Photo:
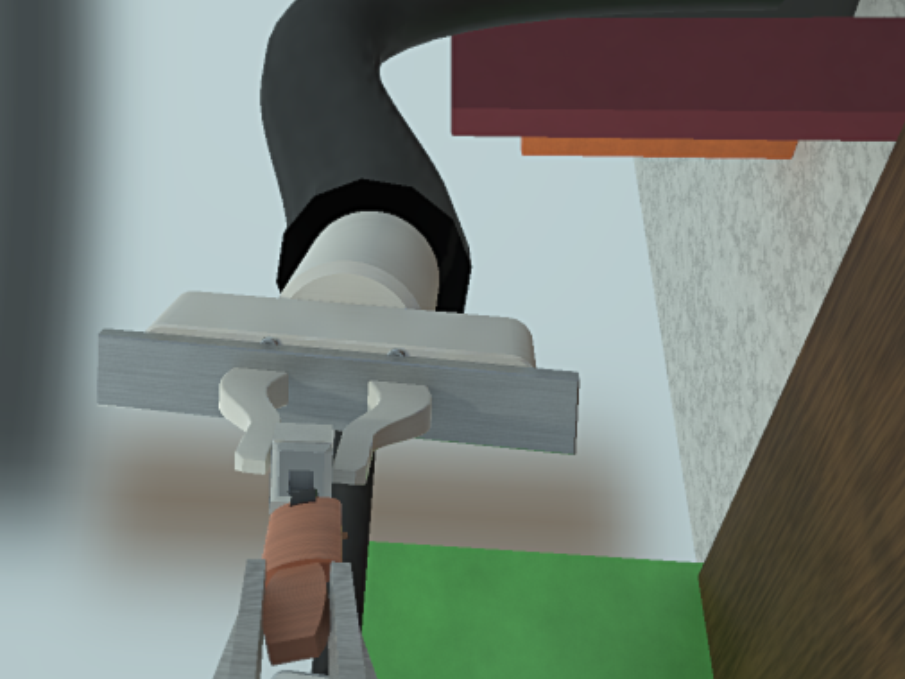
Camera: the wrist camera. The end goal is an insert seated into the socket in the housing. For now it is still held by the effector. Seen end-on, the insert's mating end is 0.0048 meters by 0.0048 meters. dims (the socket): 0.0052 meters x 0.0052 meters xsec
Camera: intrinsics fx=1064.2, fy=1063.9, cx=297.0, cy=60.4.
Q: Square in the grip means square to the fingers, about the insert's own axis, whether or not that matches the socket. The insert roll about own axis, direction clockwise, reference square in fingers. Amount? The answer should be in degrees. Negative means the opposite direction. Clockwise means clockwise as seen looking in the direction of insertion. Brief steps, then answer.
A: Across its tip, its midline runs from (295, 504) to (317, 500)
Square in the fingers, that would run from (295, 502) to (317, 503)
So it's rolled about 13° anticlockwise
=> -13

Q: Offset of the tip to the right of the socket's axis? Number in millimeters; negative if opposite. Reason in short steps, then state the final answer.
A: Tip at (306, 502), socket at (300, 483)
Gap along the axis ≈ 28.0 mm
Pushed straight in, it lands at (308, 457)
Its miss has a component of 6.4 px to the right
Scale that way ≈ 4.77 px/mm
Offset = 6.4 / 4.77 = 1.3 mm
=> 1.3

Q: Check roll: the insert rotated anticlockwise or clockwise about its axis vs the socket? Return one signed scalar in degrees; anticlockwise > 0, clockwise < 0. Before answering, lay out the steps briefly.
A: Across its tip, its midline runs from (295, 504) to (317, 500)
Matched to the socket, that would run from (295, 502) to (317, 503)
So it's rolled about 13° anticlockwise
=> 13

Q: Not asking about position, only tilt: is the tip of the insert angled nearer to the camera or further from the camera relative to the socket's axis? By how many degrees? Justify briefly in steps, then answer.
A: If it were straight, the insert would be seen about 18° from end-on
It's seen about 16° from end-on
Its back end leans 18 - 16 = 2° nearer to the camera, so its tip points further from the camera
=> 2 deg further

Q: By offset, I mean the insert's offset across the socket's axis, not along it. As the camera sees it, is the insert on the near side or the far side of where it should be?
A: the near side

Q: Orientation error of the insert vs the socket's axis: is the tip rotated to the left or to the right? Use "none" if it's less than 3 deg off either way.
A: none

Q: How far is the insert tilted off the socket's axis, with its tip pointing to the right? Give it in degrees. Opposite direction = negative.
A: 1

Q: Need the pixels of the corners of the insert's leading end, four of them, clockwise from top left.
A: (293, 493), (315, 488), (319, 512), (297, 516)

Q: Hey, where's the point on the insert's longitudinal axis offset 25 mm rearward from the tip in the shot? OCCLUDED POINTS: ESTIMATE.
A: (302, 549)

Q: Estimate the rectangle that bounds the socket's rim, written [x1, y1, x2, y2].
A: [287, 469, 313, 496]

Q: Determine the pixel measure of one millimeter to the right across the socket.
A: 4.8

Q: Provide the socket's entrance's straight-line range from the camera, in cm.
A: 24.0 cm

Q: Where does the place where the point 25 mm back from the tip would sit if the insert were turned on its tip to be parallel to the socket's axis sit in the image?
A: (303, 555)

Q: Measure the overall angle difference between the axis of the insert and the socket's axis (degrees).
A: 2
